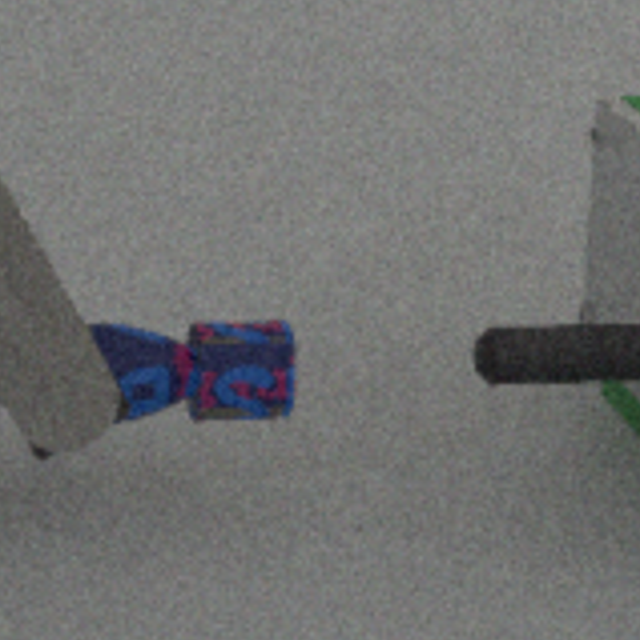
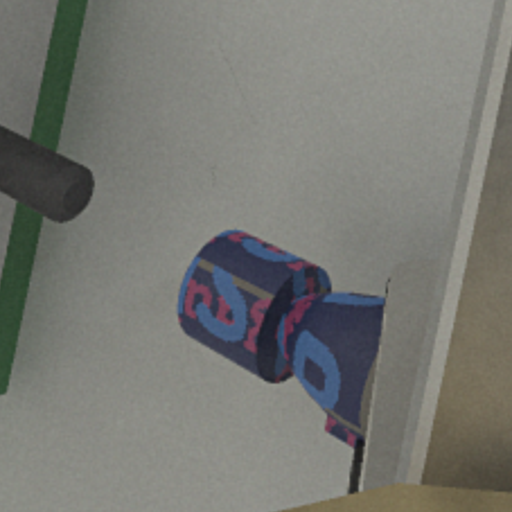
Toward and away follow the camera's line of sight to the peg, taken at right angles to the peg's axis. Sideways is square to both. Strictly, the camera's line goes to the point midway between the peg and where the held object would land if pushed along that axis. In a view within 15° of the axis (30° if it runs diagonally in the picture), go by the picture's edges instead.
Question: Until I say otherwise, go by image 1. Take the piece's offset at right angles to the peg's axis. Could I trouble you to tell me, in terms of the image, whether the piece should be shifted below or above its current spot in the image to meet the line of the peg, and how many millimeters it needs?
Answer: Above, 1 mm

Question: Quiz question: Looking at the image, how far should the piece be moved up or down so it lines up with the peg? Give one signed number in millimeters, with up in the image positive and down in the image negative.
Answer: +1 mm

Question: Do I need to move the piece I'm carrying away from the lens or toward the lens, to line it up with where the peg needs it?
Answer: I need to move it toward the lens.
